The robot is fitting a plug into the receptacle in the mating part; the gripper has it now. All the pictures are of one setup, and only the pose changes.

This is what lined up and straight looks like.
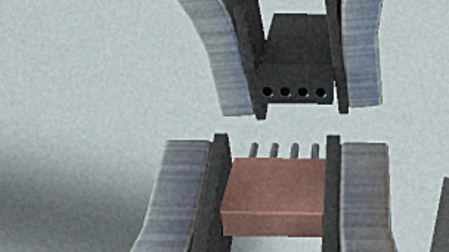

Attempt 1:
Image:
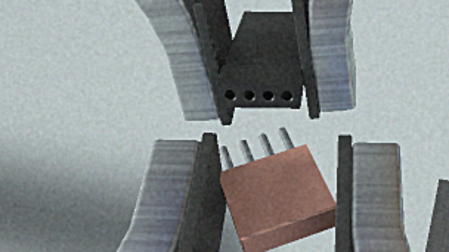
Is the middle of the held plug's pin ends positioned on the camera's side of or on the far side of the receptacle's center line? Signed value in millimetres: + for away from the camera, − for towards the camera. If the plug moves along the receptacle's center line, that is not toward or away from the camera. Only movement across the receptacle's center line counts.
2.0
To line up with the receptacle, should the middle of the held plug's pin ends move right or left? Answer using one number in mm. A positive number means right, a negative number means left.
-0.9
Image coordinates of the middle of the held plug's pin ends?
[252, 139]
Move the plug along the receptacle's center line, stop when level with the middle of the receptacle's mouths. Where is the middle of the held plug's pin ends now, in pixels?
[261, 106]
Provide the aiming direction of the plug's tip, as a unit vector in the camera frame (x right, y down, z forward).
[-0.35, -0.58, 0.74]

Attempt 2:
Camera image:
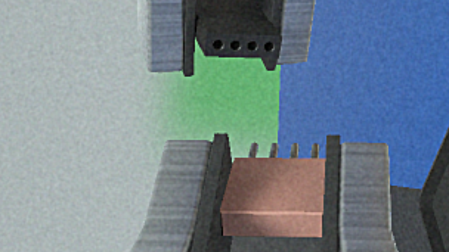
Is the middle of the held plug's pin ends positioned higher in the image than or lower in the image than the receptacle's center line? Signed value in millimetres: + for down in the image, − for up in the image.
6.0
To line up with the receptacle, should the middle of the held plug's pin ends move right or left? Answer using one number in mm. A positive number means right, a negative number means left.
0.9
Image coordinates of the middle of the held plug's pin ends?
[285, 146]
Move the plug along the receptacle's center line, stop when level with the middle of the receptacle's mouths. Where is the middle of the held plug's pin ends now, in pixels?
[241, 73]
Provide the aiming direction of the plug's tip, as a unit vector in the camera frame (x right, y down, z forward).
[0.00, -0.47, 0.89]

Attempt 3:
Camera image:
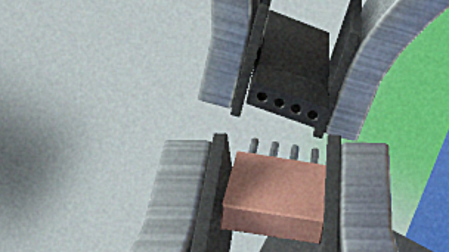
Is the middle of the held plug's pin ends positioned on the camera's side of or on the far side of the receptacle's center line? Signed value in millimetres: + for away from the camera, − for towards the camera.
-1.6
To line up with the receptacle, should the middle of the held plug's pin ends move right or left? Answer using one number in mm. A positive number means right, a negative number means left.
-0.4
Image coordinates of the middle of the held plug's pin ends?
[285, 146]
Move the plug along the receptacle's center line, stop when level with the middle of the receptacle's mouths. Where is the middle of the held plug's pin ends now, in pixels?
[290, 99]
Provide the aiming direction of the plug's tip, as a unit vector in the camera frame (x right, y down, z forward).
[0.00, -0.47, 0.89]

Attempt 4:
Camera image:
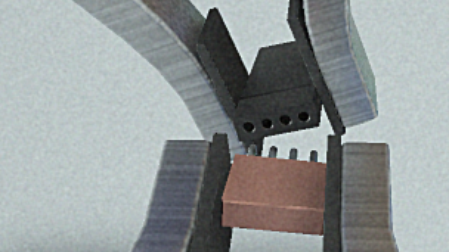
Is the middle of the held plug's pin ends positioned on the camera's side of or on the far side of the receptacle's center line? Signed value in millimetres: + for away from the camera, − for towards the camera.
0.1
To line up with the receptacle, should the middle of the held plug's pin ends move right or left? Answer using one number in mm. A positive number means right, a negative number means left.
-2.5
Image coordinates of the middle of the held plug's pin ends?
[283, 150]
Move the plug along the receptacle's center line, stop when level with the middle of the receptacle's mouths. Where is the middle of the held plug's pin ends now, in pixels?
[289, 125]
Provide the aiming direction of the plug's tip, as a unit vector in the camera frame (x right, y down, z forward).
[-0.02, -0.39, 0.92]

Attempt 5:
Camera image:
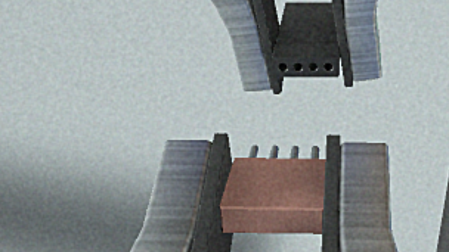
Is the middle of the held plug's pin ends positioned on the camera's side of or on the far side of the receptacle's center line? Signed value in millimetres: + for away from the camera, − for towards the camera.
-5.0
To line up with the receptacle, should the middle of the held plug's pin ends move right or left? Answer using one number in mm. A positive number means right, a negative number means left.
1.5
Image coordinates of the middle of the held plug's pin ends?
[285, 148]
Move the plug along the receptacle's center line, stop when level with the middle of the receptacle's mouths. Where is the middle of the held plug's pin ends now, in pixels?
[301, 46]
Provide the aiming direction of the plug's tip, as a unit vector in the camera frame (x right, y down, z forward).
[0.00, -0.42, 0.91]

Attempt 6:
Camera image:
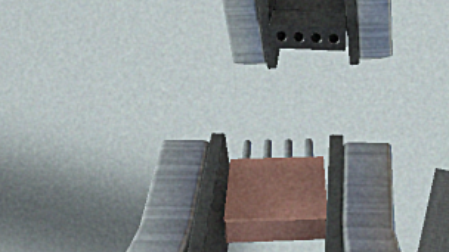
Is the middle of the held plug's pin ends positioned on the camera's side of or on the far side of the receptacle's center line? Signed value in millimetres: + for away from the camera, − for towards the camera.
8.8
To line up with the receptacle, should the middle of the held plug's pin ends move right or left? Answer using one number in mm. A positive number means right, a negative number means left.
2.1
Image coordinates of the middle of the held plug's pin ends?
[278, 142]
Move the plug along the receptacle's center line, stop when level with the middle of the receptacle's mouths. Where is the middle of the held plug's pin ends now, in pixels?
[290, 75]
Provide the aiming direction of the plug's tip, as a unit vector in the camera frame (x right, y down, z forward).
[-0.08, -0.53, 0.84]

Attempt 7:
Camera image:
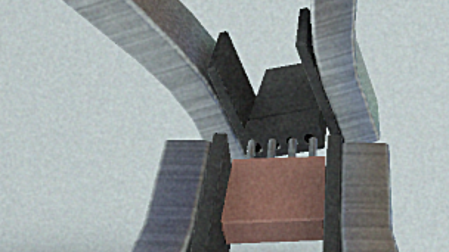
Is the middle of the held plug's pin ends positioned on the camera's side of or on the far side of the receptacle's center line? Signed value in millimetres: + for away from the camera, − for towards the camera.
-7.0
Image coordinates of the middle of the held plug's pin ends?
[282, 141]
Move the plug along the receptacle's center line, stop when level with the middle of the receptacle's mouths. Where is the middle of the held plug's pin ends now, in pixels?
[289, 111]
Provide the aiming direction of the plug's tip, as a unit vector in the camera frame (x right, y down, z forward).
[-0.02, -0.55, 0.83]
